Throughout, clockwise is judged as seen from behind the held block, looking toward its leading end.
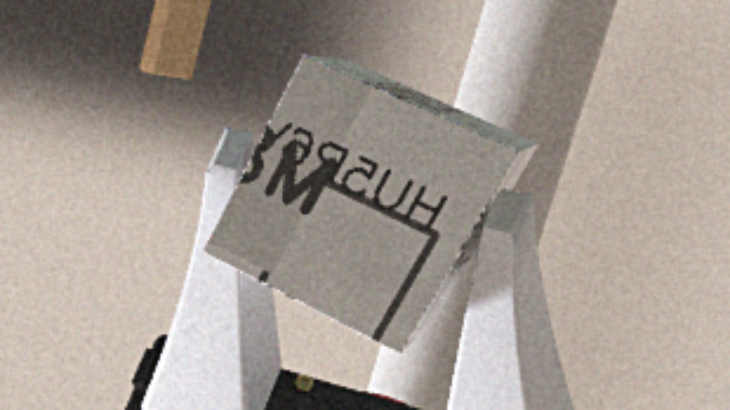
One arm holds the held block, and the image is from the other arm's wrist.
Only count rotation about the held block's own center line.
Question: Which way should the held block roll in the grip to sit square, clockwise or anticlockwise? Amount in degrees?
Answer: clockwise, 13°
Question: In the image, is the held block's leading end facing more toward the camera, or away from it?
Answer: toward
